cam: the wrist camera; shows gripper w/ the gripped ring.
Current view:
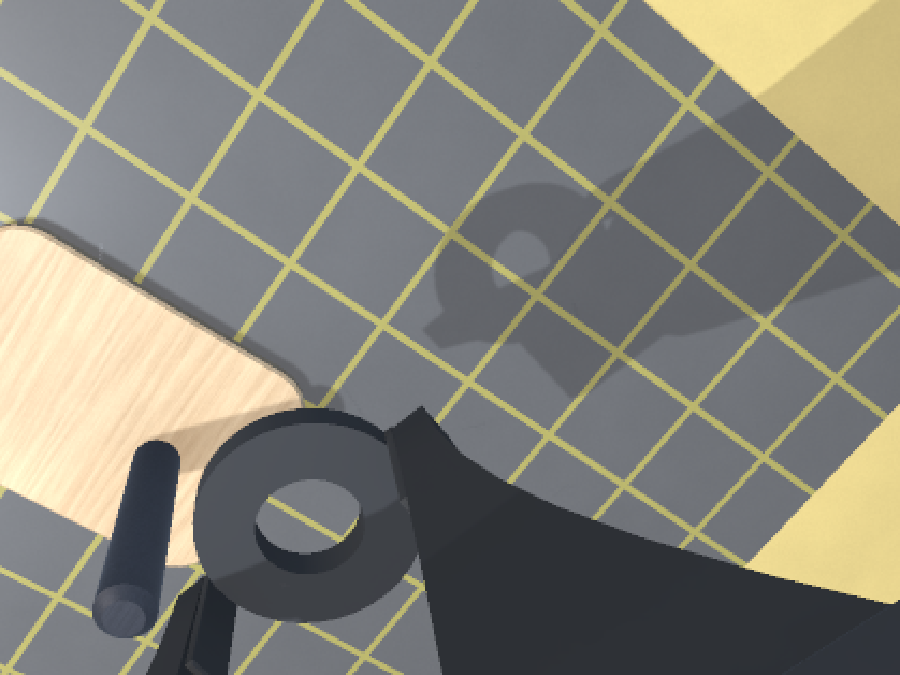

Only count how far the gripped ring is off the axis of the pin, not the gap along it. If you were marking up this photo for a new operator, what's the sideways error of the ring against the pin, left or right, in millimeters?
Right, 28.1 mm

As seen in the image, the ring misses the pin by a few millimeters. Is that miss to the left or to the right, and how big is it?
To the right, 28.1 mm

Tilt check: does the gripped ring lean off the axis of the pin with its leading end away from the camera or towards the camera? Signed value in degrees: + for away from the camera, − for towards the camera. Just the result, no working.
-2

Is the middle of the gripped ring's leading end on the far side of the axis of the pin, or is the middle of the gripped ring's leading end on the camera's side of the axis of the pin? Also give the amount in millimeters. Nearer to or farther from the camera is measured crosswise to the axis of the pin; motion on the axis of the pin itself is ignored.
31.0 mm to the camera's side
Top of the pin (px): (123, 619)
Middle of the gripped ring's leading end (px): (307, 508)
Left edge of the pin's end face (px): (101, 618)
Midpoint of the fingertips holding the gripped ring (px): (309, 514)
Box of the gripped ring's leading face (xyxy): [195, 407, 417, 600]
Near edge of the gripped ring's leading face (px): (318, 407)
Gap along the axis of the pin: 13.4 mm
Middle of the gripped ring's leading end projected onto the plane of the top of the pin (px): (301, 466)
